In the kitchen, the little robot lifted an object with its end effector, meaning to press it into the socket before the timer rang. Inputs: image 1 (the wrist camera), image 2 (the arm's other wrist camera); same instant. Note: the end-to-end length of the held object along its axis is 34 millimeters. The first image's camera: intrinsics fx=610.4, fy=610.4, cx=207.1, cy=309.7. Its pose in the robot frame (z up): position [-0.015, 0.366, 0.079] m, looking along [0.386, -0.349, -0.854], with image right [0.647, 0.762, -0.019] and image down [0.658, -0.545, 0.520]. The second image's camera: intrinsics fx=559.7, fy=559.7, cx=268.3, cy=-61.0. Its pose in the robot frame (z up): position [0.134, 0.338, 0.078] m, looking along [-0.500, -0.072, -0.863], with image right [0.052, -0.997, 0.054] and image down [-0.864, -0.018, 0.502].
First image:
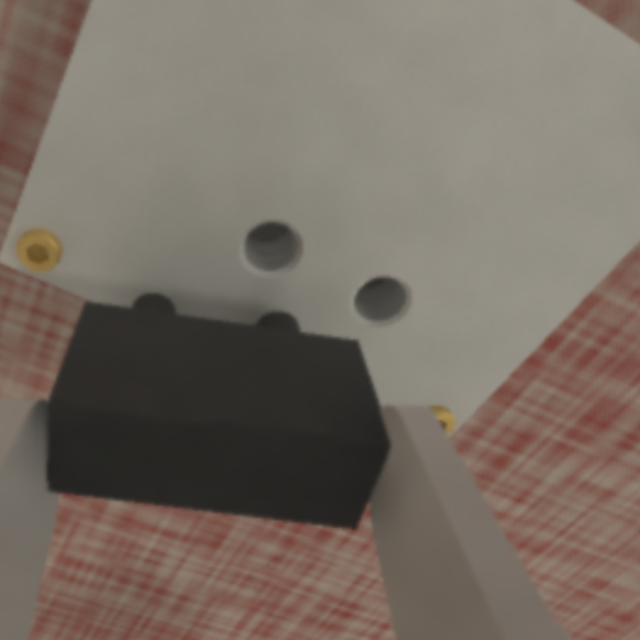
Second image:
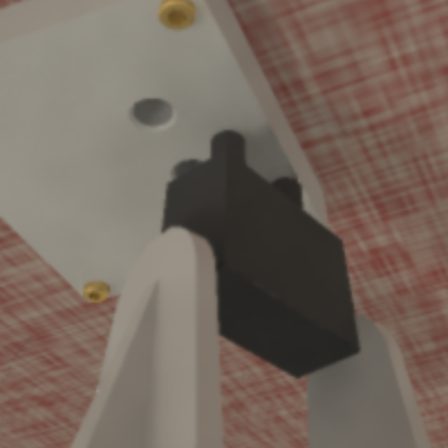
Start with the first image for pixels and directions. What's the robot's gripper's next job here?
Twist the object 18 degrees clockwise, as seen from its tail end. Move the object 19.0 mm right and 4.9 mm to the near side. Then guide it straight in.
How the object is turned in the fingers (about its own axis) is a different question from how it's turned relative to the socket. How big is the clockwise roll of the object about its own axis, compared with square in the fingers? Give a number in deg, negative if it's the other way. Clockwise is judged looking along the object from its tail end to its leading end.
+9
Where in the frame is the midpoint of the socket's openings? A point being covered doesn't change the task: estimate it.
[327, 276]
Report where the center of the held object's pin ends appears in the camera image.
[215, 319]
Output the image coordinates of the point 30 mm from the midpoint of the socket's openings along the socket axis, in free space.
[364, 395]
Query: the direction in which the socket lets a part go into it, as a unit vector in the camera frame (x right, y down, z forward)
[0.02, -0.52, 0.85]
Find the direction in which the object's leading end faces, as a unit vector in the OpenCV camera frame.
[0.02, -0.52, 0.85]
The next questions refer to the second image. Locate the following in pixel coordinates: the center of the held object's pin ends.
[257, 163]
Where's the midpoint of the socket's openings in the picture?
[173, 145]
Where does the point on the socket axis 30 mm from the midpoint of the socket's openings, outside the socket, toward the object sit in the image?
[157, 286]
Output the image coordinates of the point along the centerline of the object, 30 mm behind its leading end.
[263, 303]
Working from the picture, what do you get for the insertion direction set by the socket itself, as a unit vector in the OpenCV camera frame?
[-0.05, -0.50, 0.86]
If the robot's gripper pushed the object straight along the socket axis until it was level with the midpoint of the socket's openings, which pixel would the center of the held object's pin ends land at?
[257, 161]
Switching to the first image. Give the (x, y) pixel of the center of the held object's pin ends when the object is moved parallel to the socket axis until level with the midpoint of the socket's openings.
[215, 317]
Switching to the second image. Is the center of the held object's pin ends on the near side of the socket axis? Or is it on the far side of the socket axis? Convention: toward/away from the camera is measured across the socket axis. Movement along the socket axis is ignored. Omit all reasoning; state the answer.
far side
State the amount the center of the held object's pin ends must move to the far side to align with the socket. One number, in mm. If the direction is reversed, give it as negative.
-5.1
